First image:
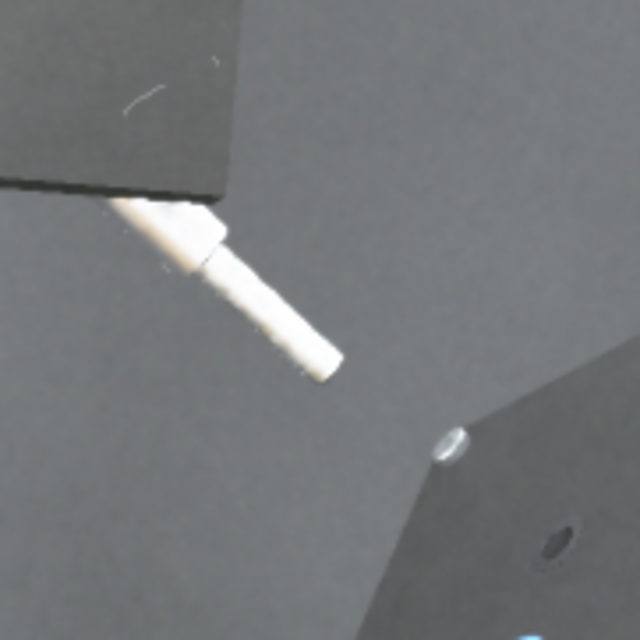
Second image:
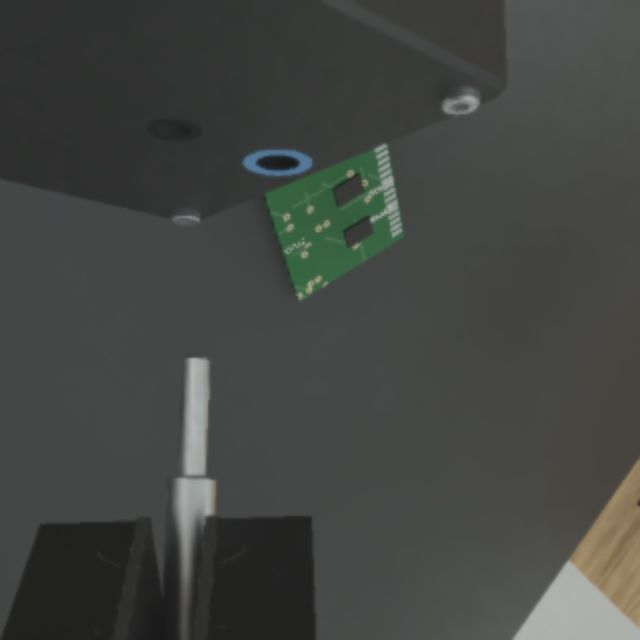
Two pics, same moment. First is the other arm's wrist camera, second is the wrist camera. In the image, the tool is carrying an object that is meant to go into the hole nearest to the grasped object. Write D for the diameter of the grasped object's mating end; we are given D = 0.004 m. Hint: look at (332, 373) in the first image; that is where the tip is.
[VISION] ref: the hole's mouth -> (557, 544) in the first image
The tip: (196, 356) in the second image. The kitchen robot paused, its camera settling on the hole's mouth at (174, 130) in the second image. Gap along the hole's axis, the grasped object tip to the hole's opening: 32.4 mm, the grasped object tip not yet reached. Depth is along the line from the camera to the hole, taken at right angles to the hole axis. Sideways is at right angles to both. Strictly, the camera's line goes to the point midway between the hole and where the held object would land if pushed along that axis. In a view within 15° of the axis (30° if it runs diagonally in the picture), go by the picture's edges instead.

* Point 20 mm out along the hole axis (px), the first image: (429, 426)
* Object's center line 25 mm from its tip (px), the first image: (149, 205)
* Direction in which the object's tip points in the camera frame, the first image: [0.71, 0.63, 0.33]
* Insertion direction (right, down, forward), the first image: [0.70, 0.61, 0.39]
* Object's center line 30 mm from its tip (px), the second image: (188, 562)
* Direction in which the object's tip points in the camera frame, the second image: [0.03, -1.00, 0.04]
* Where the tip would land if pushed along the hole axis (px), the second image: (191, 137)
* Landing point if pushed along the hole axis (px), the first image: (545, 568)
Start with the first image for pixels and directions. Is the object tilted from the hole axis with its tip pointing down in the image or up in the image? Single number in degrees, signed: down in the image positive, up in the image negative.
0
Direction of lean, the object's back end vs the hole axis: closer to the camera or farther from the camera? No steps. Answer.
Farther
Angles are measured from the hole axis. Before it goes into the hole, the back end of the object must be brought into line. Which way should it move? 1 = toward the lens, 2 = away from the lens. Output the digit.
1
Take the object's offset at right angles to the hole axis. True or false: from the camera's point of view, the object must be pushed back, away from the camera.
True
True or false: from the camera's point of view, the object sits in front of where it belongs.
True
